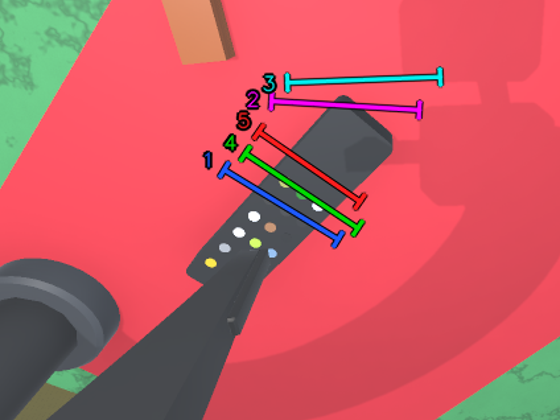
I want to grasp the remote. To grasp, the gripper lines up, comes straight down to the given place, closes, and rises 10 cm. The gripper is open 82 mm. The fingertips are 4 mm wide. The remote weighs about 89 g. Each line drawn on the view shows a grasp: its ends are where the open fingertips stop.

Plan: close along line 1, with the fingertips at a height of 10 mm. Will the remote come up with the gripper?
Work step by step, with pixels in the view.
Open fingertips: (224, 169) and (338, 239)
Way in: clear.
The fingers overlap it by 7 mm from their tips.
Width at the pads: 41 mm
Once gripped, the pads press on it head-on.
Weight: about 89 g
Center of mass: (285, 207), 2 mm horizontally from the middle of where it's gripped
The pads can hold that.
Answer: Yes
